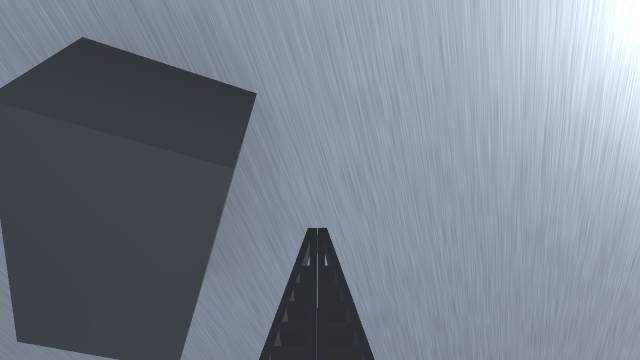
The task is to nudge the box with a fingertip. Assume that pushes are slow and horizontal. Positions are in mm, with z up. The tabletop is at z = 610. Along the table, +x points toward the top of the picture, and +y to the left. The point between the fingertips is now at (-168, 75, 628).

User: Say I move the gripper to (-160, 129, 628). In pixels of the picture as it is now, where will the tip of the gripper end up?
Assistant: (182, 217)

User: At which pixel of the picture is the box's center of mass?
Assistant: (134, 220)

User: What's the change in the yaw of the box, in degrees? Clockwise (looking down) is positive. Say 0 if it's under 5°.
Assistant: 0

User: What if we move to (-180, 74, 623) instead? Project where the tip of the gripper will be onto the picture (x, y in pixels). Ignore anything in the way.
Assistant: (320, 245)
